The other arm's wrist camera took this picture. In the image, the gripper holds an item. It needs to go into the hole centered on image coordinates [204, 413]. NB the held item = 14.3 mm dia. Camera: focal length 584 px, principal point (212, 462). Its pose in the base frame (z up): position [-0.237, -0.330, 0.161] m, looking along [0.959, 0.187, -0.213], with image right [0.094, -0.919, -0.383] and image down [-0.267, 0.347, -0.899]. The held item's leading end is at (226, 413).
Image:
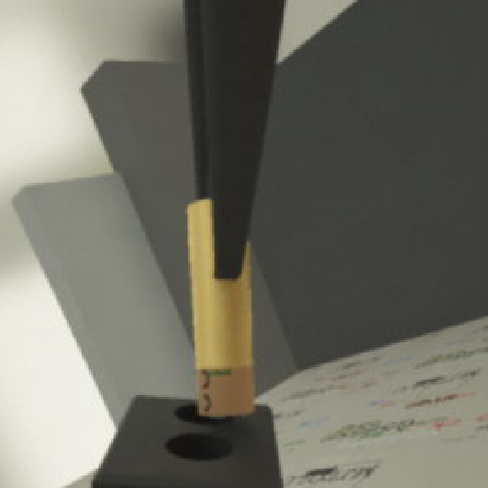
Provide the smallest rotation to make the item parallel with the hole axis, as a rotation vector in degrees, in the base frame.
[8, -14, -5]

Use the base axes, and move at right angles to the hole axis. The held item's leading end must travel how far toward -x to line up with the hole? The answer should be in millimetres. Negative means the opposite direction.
-5

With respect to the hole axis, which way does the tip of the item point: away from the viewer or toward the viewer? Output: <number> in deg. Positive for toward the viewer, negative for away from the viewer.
15

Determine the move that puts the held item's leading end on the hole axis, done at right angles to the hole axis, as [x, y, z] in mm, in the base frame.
[4.8, 5.2, 3.6]

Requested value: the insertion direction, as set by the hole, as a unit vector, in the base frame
[0.16, 0.45, -0.88]

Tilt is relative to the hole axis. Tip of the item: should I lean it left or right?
Left.

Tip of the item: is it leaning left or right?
Right.

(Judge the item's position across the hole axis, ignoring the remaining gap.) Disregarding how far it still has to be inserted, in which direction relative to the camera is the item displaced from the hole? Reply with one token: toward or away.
toward

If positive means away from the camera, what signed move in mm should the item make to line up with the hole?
+5 mm

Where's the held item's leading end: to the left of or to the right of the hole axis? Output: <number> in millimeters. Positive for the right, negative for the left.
6

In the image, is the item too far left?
No

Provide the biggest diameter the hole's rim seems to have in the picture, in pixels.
60 px

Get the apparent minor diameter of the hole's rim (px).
21 px

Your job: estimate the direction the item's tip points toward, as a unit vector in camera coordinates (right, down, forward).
[0.05, 0.98, 0.18]

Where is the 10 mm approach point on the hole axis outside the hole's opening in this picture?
(206, 377)

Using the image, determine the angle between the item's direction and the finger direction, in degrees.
6°

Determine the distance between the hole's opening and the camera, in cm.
15.5 cm

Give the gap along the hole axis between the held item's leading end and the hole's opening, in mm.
3 mm

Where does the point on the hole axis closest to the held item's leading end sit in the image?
(204, 404)

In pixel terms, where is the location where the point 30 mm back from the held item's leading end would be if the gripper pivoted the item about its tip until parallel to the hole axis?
(236, 292)

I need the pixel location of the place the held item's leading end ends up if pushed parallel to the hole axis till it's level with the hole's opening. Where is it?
(225, 422)
